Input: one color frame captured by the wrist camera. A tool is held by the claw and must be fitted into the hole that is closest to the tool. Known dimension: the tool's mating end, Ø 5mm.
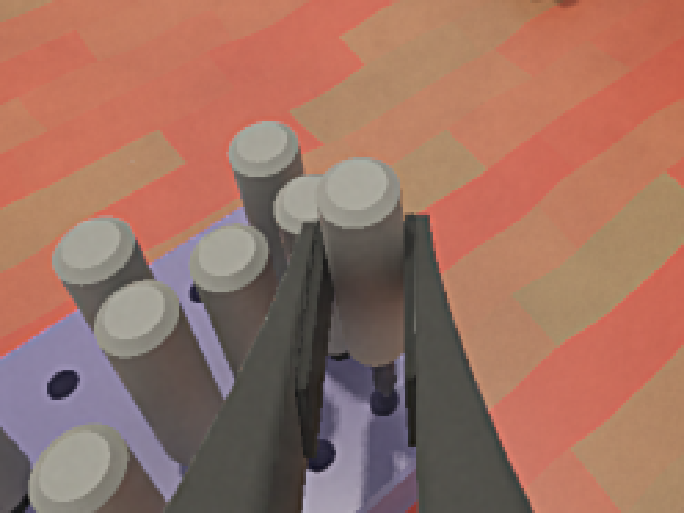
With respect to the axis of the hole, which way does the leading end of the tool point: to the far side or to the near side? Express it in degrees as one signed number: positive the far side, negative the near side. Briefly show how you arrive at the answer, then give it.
Leading end at (387, 395)
50 mm back along its center line: (371, 282)
If it were straight, that would be at (371, 283)
The difference has a component of 0.5 px to the far side
At about 4.91 px/mm, that's 0.5 / 4.91 = 0.1 mm
Its rear end leans asin(0.1 / 50) = 0° that way
Answer: 0
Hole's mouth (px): (384, 401)
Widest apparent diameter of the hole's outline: 33 px
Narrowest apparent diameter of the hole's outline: 29 px
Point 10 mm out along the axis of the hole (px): (381, 382)
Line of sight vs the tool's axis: 23 degrees
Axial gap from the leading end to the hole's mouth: 2.8 mm
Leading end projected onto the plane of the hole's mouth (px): (388, 400)
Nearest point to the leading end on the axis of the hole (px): (383, 396)
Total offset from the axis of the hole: 0.9 mm
